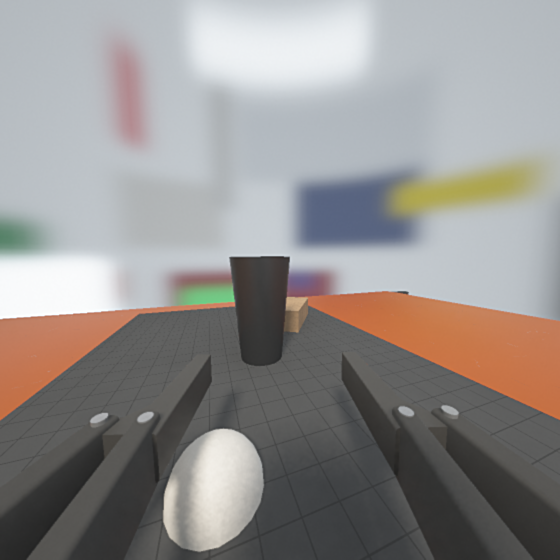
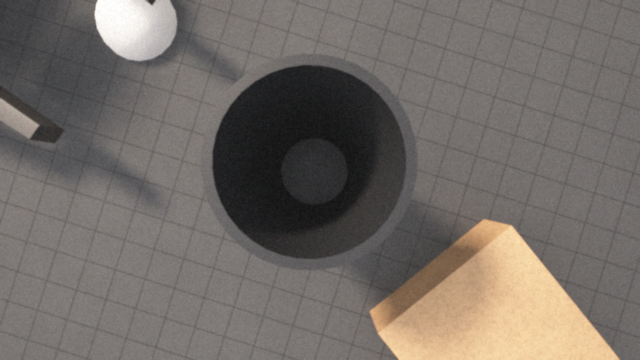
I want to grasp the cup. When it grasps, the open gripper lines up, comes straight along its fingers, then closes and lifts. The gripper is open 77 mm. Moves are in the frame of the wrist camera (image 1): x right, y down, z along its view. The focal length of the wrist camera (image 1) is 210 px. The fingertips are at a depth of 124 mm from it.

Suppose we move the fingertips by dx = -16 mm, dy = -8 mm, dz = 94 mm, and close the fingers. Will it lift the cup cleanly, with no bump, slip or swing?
No
